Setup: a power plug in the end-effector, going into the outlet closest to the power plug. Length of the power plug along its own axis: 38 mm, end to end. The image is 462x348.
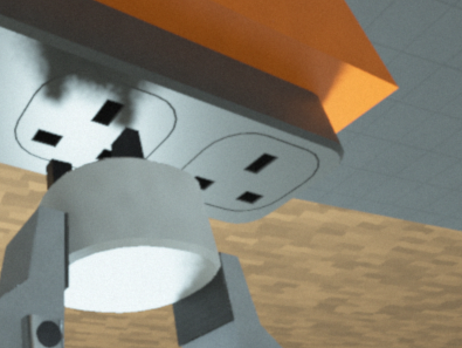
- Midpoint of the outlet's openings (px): (94,129)
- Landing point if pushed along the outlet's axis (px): (106,121)
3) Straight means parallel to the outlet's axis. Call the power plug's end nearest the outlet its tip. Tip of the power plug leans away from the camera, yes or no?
No
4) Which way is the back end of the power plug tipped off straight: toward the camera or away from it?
The back end is tipped away from the camera.
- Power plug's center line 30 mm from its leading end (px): (125,252)
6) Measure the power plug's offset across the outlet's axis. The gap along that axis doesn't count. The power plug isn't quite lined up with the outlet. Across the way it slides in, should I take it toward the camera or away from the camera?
away
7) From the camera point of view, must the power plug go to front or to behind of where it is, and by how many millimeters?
To behind, 2.9 mm
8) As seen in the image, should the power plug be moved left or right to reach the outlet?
Left
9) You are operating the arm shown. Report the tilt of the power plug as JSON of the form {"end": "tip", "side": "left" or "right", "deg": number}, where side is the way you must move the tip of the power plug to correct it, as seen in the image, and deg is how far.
{"end": "tip", "side": "right", "deg": 3}
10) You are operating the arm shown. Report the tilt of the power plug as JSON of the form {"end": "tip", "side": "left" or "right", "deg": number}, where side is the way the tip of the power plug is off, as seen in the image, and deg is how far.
{"end": "tip", "side": "left", "deg": 3}
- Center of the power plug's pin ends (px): (109,152)
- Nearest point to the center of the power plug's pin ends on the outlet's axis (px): (97,159)
